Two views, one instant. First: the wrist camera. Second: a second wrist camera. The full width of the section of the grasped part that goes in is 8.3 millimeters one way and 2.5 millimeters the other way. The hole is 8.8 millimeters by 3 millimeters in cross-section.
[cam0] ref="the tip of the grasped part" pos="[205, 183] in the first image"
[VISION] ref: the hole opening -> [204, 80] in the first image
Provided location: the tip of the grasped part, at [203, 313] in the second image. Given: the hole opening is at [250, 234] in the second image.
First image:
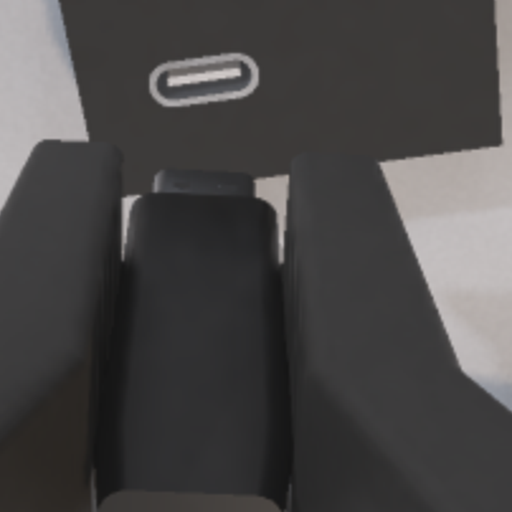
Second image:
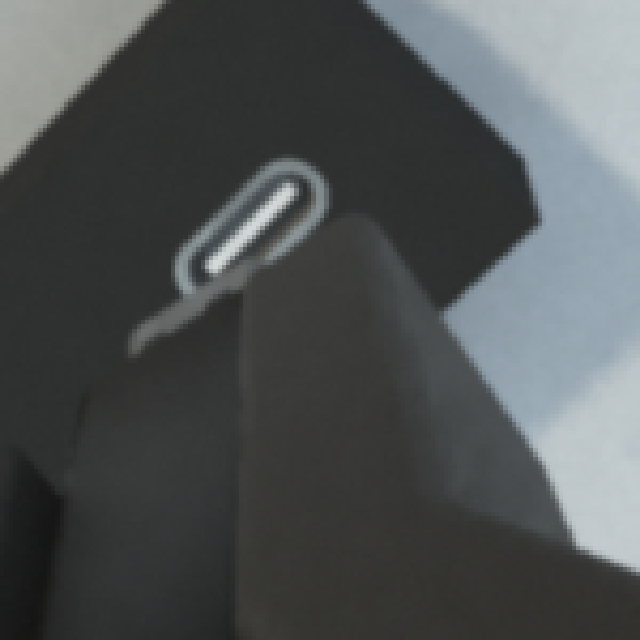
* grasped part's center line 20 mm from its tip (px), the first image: [199, 305]
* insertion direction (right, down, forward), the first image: [0.01, -0.49, 0.87]
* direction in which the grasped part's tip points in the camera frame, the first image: [0.01, -0.50, 0.87]
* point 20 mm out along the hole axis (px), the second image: [246, 386]
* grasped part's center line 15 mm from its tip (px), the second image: [191, 450]
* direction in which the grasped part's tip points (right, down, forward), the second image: [0.01, -0.49, 0.87]
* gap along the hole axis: 16.2 mm
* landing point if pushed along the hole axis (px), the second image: [211, 198]
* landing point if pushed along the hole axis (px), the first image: [208, 110]
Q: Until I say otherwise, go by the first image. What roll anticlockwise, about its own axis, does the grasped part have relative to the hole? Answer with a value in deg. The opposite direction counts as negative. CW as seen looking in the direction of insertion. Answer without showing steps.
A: -12
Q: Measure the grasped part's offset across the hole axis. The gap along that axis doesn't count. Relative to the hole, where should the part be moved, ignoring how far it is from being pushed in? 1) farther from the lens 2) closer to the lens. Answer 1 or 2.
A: 2
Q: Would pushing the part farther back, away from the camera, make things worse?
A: Yes
